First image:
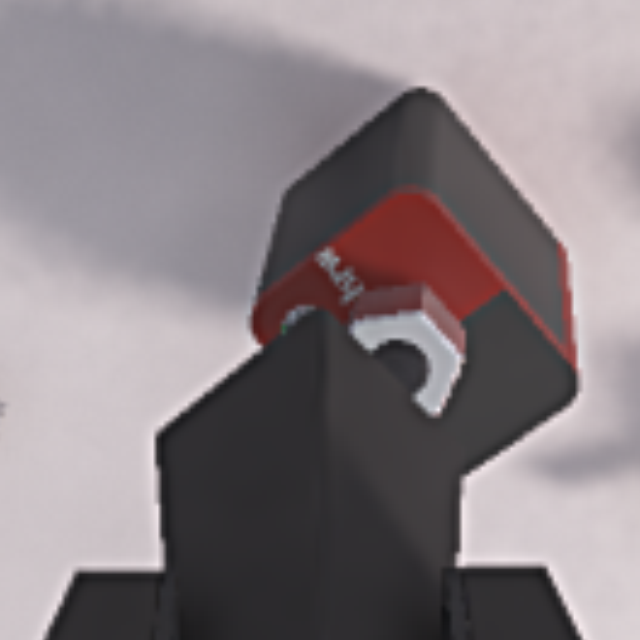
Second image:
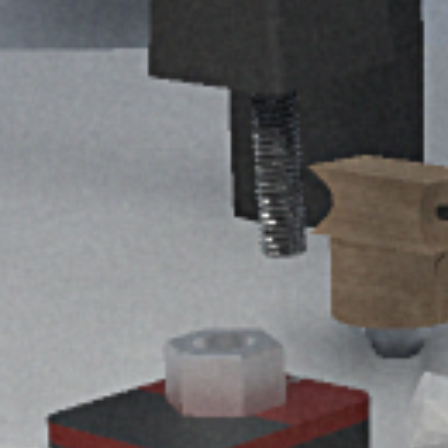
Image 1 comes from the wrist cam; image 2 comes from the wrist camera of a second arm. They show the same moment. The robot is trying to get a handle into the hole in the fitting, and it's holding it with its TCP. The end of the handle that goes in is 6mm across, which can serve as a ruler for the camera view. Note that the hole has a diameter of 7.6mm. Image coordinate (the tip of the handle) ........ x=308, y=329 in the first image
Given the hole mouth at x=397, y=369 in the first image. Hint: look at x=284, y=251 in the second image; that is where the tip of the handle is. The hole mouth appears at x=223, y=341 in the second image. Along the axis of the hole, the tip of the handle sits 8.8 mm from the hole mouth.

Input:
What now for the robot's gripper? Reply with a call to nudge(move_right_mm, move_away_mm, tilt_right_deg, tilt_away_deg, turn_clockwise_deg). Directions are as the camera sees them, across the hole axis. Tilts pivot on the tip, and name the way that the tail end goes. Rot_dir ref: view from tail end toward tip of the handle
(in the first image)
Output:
nudge(10.5, 7.7, -6, -2, 0)
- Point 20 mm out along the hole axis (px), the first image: x=389, y=458
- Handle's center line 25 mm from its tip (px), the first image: x=309, y=456
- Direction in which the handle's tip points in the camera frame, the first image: [-0.02, -0.64, 0.77]
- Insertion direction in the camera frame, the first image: [0.08, -0.60, 0.79]
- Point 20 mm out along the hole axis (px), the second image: x=216, y=178
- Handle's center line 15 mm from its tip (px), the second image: x=276, y=134
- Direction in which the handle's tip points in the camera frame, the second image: [0.06, 0.89, 0.44]
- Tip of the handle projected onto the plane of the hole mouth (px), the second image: x=286, y=319
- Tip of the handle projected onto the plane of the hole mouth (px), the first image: x=315, y=294
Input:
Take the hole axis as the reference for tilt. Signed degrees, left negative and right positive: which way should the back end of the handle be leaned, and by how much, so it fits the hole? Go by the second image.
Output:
+2°
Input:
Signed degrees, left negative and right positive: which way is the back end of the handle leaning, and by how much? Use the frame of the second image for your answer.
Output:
-2°
